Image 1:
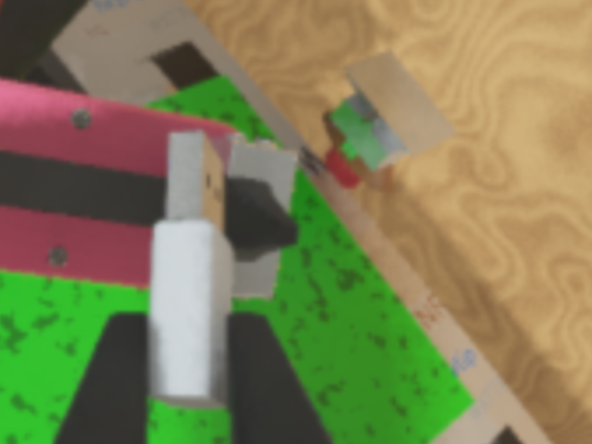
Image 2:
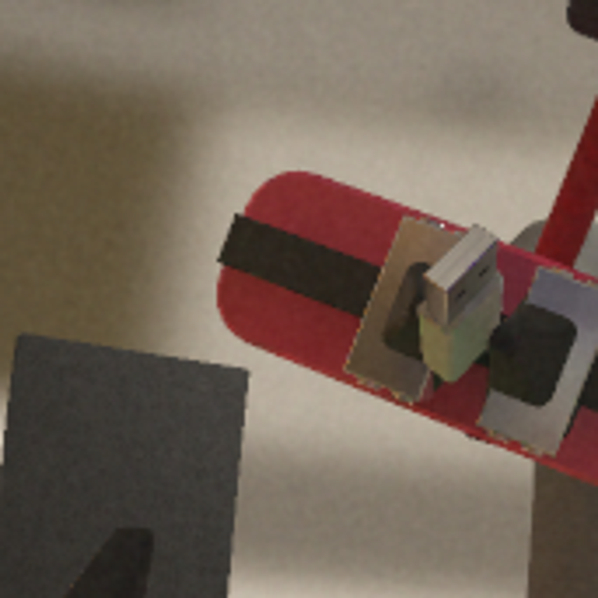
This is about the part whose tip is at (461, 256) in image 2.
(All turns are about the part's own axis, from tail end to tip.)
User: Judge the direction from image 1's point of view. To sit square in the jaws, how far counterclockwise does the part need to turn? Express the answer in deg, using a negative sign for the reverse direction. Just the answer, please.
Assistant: -18
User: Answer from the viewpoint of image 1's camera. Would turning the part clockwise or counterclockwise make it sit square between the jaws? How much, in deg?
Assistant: 18 deg clockwise
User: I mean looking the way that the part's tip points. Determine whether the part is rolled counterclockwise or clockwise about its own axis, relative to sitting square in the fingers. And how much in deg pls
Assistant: 18 deg counterclockwise
